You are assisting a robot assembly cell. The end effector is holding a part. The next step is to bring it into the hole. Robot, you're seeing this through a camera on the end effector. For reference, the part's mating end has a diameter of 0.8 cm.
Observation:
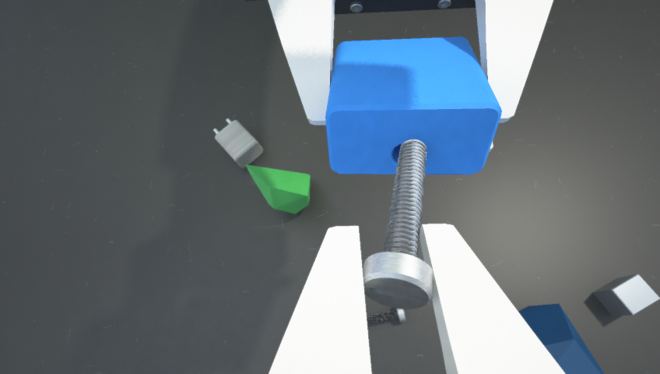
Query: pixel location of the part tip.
[413, 148]
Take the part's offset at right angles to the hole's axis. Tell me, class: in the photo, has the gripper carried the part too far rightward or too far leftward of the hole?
It has carried it too far rightward.
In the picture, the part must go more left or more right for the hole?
More left
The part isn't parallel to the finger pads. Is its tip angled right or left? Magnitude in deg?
15.1 deg right
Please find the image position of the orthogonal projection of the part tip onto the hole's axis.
[406, 157]
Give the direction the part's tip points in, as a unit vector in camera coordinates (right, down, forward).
[0.24, -0.72, 0.65]
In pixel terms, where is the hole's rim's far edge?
[407, 165]
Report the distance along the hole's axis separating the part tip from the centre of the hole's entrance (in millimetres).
0.9
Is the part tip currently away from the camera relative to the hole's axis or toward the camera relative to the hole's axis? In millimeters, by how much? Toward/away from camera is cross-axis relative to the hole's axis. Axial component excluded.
2.9 mm toward
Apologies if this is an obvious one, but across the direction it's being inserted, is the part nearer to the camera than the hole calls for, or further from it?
nearer
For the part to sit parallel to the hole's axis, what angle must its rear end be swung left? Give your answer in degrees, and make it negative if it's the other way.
-9.6
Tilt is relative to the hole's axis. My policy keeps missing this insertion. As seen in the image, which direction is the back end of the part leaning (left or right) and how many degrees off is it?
Left, 9.6 degrees
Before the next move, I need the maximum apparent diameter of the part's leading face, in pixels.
26
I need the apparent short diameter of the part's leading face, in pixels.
20
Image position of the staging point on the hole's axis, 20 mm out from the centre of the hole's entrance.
[411, 203]
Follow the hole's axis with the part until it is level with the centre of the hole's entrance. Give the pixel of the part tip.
[413, 146]
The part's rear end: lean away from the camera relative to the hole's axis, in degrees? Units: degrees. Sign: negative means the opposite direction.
0.1
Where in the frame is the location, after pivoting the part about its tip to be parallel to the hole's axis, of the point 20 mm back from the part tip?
[420, 198]
